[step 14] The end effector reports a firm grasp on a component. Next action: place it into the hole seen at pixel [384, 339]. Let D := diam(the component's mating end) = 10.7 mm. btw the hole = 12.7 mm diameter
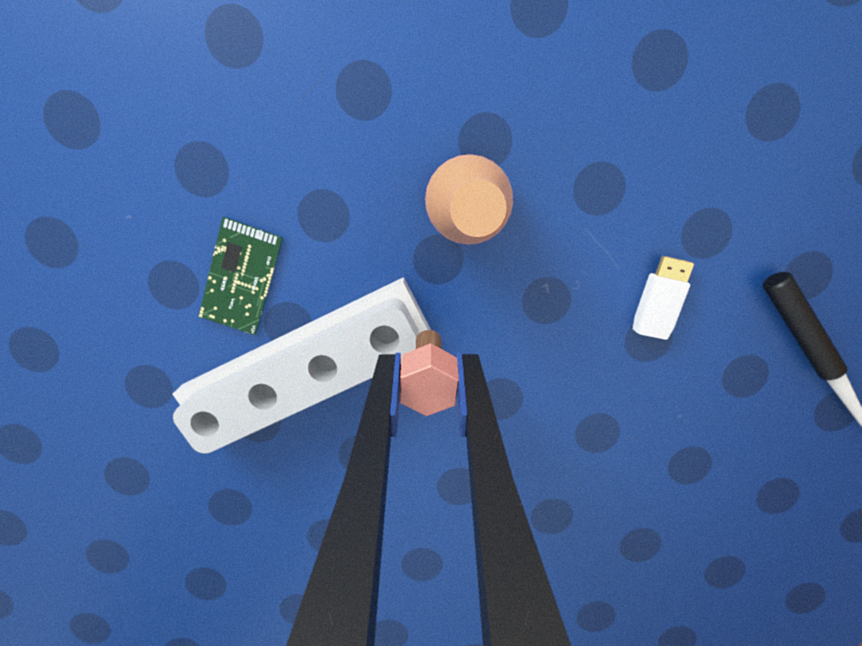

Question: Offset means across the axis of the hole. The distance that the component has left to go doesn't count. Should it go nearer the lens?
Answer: No
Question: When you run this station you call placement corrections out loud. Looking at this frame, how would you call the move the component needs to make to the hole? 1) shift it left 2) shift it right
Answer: 1
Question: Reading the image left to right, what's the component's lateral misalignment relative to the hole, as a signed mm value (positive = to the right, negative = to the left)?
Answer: +18.5 mm
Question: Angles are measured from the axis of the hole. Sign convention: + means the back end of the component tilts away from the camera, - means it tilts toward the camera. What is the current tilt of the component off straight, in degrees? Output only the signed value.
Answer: +14
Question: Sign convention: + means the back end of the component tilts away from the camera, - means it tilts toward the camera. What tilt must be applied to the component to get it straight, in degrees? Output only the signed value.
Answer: -14
